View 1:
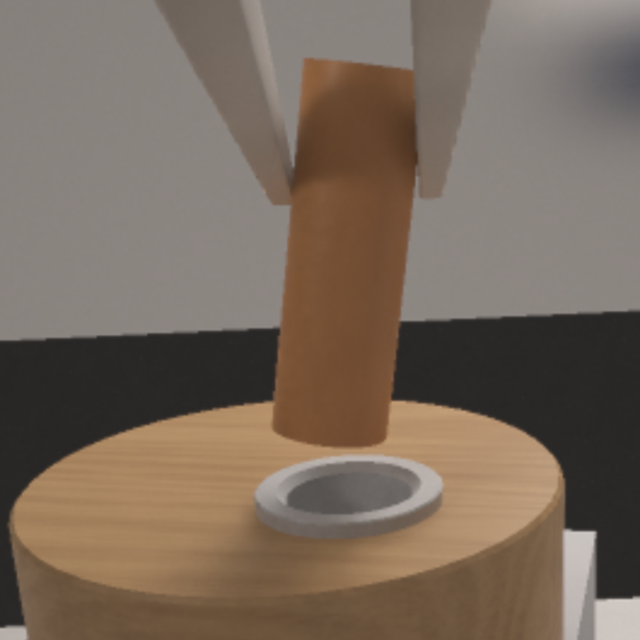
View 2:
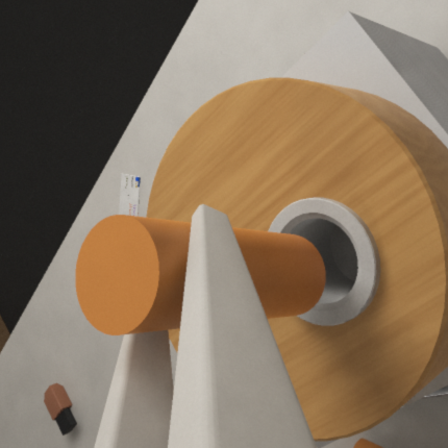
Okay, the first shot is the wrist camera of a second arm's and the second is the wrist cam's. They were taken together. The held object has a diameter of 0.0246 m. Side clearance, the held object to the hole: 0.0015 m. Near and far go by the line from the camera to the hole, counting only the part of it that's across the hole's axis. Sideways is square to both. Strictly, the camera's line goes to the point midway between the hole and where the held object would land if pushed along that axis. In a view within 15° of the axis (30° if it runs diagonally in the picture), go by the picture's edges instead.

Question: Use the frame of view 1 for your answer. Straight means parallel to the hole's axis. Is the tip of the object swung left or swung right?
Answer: It's swung left.
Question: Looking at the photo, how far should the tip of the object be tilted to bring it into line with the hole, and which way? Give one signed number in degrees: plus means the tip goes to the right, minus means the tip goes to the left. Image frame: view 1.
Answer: 9°
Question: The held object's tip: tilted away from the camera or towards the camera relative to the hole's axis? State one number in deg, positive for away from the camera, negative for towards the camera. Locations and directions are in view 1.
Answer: -3
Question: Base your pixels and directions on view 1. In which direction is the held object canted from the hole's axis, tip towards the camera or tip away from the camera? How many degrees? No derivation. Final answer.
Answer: towards, 3°
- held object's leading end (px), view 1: (329, 431)
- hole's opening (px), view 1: (348, 486)
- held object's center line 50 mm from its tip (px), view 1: (352, 193)
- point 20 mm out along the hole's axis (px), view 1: (342, 398)
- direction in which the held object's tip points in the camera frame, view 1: [-0.11, 0.96, 0.26]
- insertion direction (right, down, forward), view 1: [0.05, 0.94, 0.33]
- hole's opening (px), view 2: (315, 261)
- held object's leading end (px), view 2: (289, 274)
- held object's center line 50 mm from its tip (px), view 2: (188, 273)
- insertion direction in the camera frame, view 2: [0.64, 0.02, 0.76]
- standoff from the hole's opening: 13 mm
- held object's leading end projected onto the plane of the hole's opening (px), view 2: (309, 268)
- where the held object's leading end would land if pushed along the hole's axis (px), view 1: (333, 486)
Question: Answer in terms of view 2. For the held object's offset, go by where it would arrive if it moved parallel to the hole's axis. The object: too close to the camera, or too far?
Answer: Too far
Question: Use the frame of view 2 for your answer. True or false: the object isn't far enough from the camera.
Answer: False
